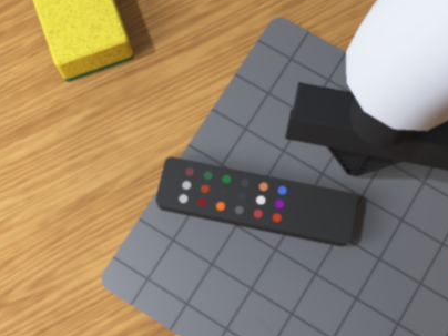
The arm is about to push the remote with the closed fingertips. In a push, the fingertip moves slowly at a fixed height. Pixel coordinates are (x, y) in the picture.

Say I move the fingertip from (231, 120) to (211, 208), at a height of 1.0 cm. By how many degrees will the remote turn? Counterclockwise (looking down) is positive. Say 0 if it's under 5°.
25
